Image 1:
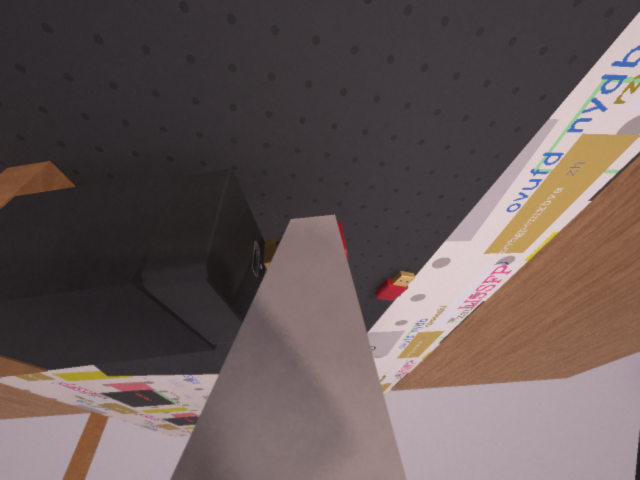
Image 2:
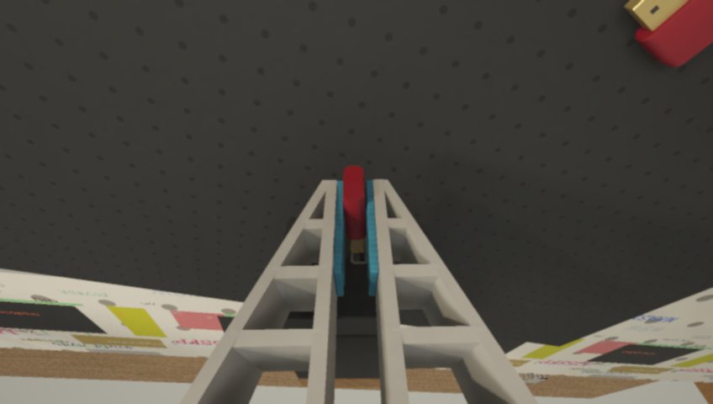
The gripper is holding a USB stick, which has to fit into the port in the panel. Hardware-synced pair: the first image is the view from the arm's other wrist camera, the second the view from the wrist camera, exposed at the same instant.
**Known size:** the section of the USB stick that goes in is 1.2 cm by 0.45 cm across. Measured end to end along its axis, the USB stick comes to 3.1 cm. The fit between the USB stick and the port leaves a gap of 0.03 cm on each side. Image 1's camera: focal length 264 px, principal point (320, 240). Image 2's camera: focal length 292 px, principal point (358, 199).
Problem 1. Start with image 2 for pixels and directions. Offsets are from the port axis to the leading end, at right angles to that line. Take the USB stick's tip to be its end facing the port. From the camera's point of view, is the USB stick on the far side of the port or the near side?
The far side
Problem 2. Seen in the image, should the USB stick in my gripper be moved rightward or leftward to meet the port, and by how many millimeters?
Rightward, 0.7 mm
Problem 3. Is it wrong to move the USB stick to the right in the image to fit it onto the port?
No
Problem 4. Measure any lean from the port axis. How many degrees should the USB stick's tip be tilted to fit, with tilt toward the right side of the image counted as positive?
-2°
